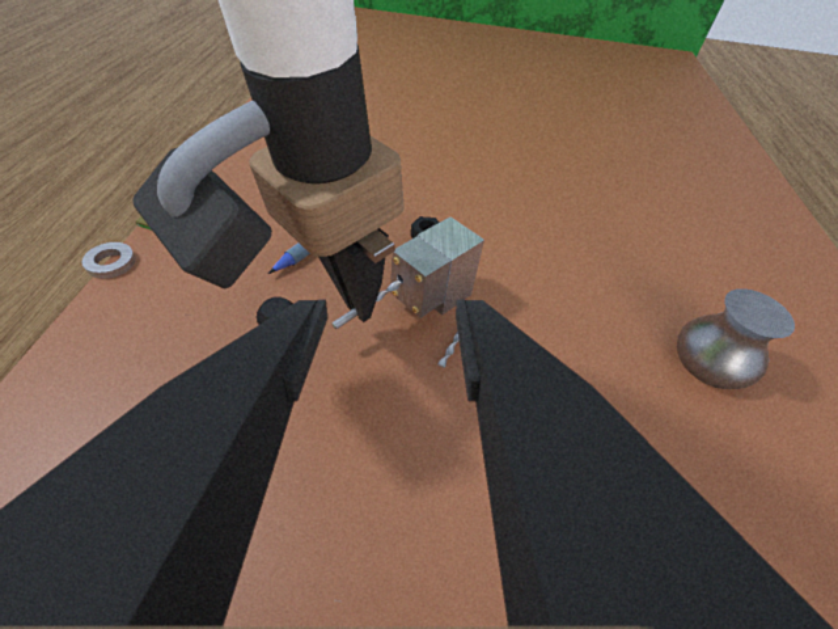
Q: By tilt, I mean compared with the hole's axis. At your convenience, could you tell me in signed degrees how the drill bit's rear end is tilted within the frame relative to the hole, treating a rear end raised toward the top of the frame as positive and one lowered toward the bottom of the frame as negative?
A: -2°

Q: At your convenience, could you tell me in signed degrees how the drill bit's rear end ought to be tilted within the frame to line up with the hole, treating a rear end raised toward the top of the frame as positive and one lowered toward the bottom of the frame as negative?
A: +2°

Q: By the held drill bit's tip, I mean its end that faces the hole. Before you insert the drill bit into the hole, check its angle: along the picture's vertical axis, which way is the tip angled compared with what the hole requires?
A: Up

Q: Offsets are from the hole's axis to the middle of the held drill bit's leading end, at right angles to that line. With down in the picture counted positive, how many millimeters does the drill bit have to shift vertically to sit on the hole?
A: -2.4 mm

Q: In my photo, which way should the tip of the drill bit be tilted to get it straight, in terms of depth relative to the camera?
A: Away from the camera

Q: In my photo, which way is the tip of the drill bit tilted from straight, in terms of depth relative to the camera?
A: Toward the camera

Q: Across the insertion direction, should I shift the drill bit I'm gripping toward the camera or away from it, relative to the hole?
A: I should shift it toward the camera.

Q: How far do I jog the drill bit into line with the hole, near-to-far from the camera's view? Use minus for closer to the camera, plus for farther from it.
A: -3.5 mm
